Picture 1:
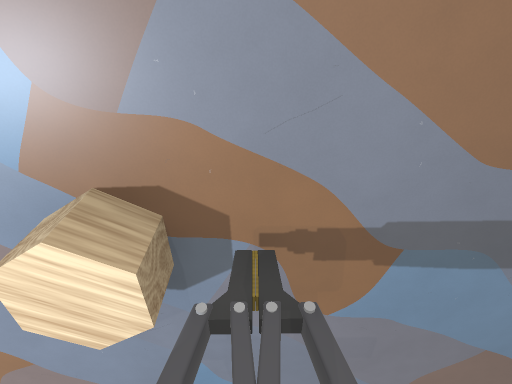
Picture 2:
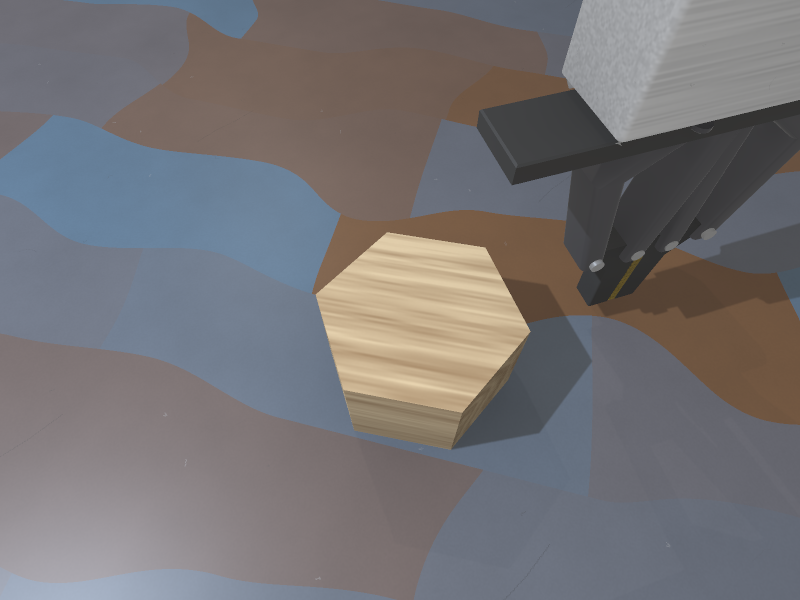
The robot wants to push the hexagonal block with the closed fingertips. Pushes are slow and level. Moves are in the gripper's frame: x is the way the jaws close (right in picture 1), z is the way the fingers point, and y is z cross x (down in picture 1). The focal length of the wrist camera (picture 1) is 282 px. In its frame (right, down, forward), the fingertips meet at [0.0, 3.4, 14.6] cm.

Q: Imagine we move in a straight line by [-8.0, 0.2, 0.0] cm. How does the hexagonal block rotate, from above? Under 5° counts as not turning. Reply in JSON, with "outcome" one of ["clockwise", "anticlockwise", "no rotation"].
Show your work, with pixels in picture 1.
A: The push goes from [255, 257] to [101, 261].
In picture 1, it goes mostly left.
The center of mass is at [96, 269]. Projected to the push's height, it's at [101, 260].
The push's line passes through the center of mass.
Pushing left, through the center of mass, slides it with almost no turn.
Answer: {"outcome": "no rotation"}
